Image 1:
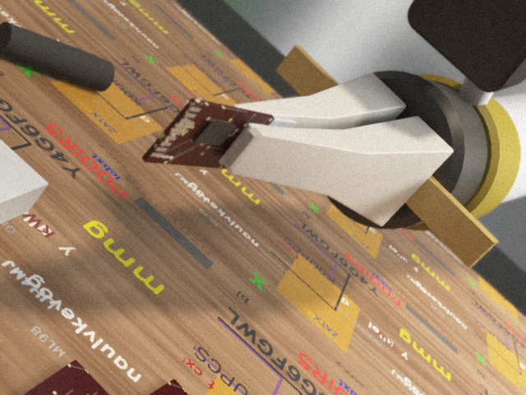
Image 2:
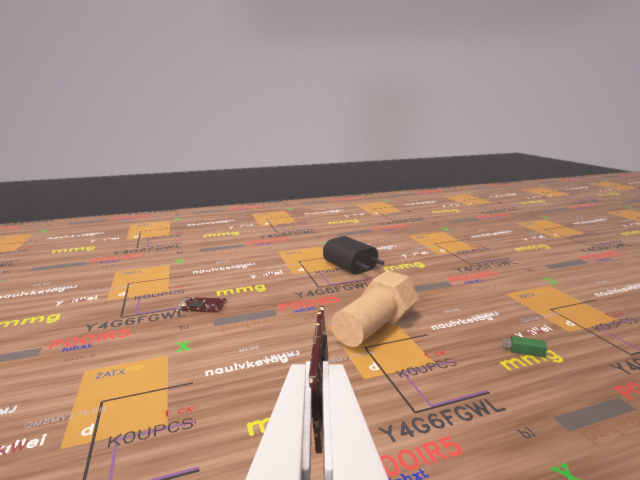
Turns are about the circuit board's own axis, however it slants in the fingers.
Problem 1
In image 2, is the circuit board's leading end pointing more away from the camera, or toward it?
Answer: Away
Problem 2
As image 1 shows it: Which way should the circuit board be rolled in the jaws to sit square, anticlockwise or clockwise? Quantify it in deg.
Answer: Anticlockwise, 4 degrees
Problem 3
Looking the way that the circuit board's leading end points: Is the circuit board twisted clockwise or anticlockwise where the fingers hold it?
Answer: Anticlockwise
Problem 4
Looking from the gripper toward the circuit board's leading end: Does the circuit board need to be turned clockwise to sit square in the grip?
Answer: Yes
